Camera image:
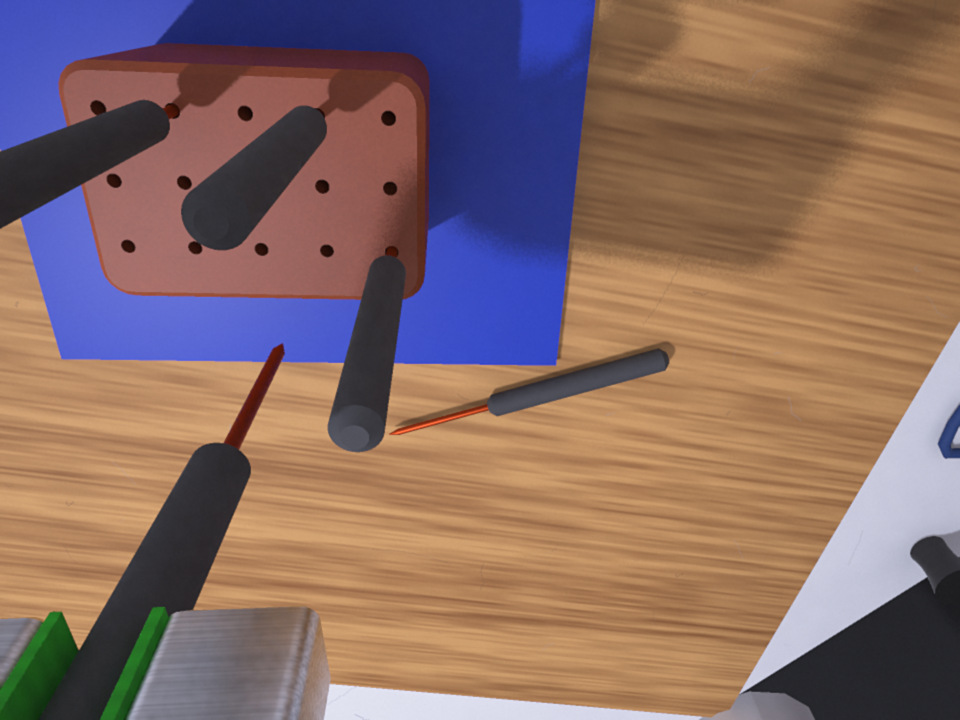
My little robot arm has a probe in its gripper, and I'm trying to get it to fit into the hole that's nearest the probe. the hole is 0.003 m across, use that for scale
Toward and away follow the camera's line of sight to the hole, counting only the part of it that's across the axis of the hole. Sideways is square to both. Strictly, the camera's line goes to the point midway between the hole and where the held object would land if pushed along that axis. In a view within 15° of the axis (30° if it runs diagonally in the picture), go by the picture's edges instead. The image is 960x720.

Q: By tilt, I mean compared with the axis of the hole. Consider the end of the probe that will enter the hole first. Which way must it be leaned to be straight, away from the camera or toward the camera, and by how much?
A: Toward the camera, 2°
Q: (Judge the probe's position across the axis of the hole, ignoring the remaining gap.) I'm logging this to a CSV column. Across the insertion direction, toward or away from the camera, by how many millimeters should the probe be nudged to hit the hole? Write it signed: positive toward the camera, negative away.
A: 5
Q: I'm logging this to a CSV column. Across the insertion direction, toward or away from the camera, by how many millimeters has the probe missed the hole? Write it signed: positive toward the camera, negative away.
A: -5
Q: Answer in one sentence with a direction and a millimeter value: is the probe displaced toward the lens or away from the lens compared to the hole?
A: It is displaced 5 mm away from the lens.
